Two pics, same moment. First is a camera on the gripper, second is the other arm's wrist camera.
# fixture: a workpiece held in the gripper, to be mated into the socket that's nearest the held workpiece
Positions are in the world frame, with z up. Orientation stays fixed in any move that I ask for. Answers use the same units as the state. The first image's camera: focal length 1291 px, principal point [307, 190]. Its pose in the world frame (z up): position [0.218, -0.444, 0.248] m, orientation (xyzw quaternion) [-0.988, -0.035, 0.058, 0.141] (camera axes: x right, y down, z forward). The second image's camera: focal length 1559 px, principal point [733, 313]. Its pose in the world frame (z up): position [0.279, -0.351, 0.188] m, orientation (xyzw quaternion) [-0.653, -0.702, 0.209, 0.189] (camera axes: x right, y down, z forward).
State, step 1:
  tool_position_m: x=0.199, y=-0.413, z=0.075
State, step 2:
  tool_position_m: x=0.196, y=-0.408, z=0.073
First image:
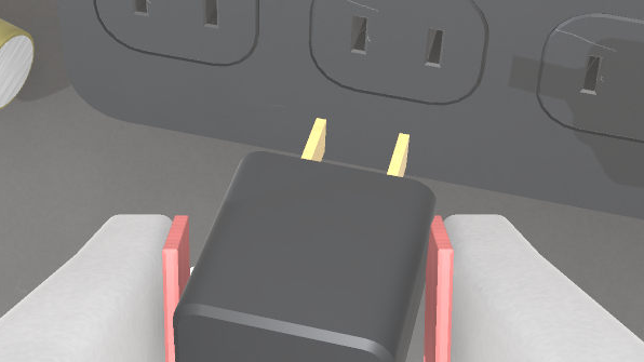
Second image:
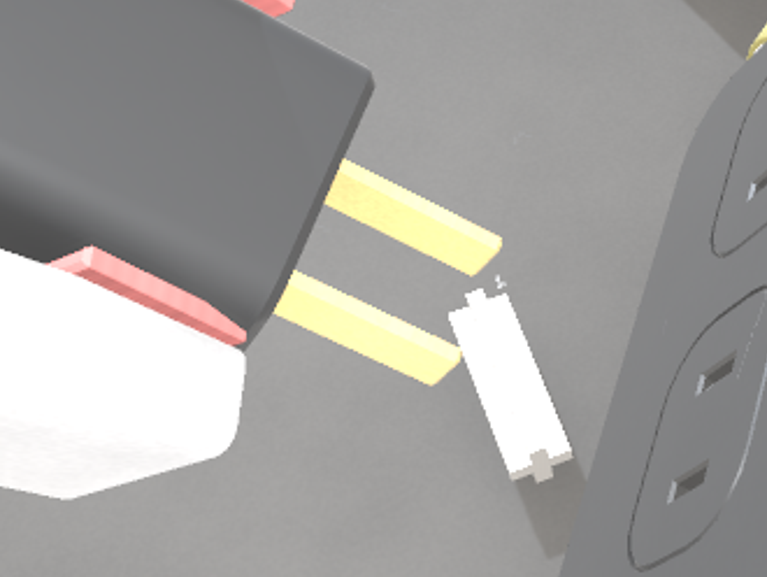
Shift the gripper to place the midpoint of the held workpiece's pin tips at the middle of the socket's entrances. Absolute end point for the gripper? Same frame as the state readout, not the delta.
x=0.199, y=-0.386, z=0.059

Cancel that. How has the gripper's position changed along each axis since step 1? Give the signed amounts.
x=-0.003, y=0.005, z=-0.002
